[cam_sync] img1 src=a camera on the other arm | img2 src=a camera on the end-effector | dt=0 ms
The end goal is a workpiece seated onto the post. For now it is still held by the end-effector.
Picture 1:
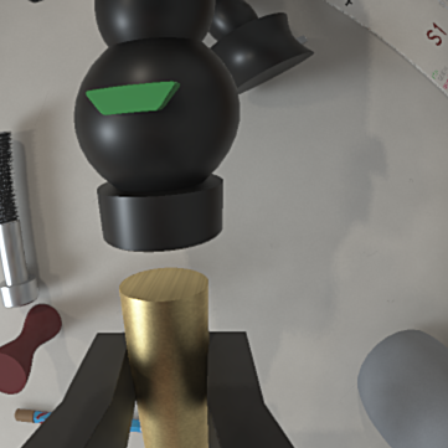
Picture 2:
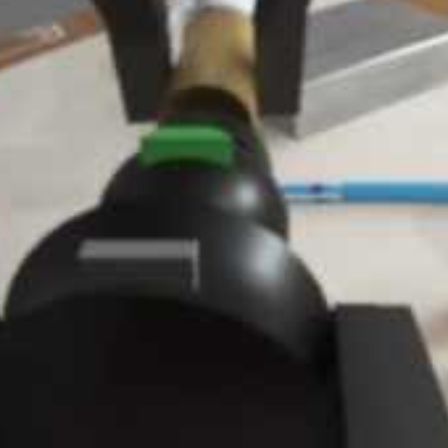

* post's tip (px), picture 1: [163, 282]
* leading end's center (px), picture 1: [162, 229]
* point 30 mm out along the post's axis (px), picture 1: [156, 118]
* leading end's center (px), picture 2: [204, 174]
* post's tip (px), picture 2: [205, 129]
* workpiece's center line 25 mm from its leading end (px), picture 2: [189, 242]
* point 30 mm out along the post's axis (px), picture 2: [189, 219]
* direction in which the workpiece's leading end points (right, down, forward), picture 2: [0.03, -0.63, 0.78]
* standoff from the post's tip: 9.3 mm
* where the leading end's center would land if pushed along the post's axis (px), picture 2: [208, 149]
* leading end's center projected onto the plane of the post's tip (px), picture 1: [165, 275]
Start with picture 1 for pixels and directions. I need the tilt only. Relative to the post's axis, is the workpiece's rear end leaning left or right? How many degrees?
1 deg left
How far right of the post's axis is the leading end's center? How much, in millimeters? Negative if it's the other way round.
0.3
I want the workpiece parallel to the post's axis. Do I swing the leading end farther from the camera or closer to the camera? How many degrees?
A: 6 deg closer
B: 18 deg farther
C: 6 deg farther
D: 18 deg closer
A
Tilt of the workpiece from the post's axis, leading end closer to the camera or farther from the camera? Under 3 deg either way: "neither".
farther
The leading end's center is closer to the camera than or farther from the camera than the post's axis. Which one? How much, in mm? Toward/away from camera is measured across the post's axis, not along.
3.9 mm farther
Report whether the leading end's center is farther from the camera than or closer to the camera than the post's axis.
farther
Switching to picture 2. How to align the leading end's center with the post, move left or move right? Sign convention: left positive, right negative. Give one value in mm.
1.1
